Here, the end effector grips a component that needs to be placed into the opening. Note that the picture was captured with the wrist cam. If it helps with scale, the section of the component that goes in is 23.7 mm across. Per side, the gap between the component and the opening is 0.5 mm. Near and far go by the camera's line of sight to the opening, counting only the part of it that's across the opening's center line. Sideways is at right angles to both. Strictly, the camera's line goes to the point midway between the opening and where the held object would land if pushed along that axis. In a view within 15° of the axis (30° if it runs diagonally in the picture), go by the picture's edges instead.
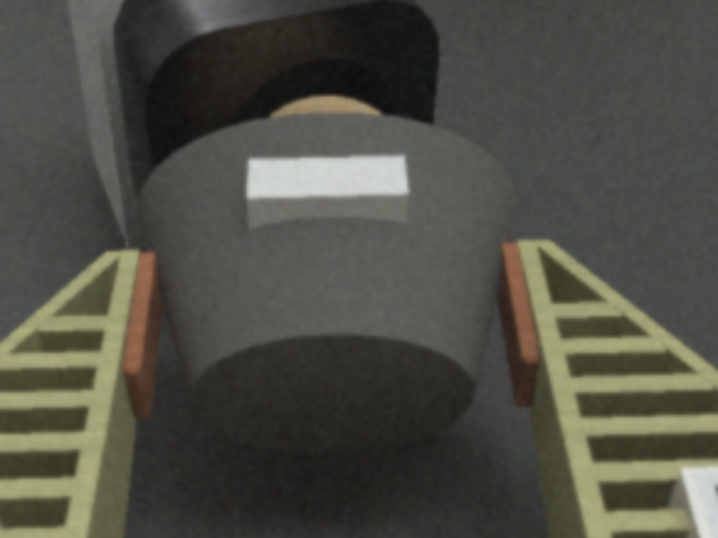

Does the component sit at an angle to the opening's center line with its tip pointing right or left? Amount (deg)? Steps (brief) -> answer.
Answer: Tip at (326, 159)
30 mm back along its center line: (330, 325)
If it were straight, that would be at (420, 310)
The difference has a component of 83.4 px left
At about 8.79 px/mm, that's 83.4 / 8.79 = 9.5 mm
Its back end leans asin(9.5 / 30) = 18° that way, so its tip points right
So: 18 degrees right
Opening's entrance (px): (312, 139)
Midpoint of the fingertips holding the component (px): (329, 271)
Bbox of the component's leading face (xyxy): [250, 96, 401, 215]
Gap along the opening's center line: 5.1 mm
